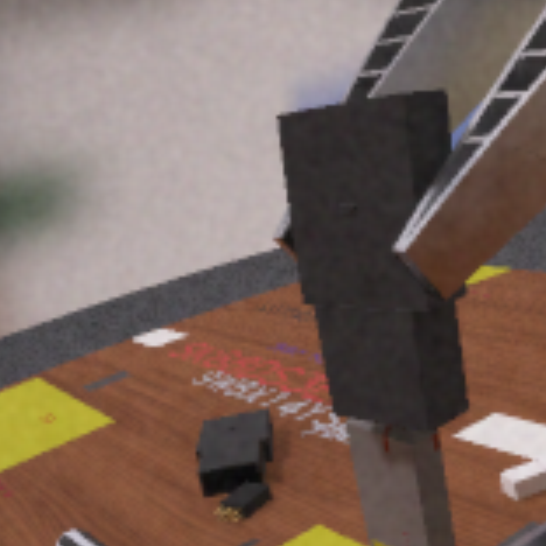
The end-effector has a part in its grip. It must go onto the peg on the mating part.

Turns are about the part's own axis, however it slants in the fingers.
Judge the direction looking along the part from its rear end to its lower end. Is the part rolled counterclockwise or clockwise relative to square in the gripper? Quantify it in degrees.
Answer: 8 deg counterclockwise
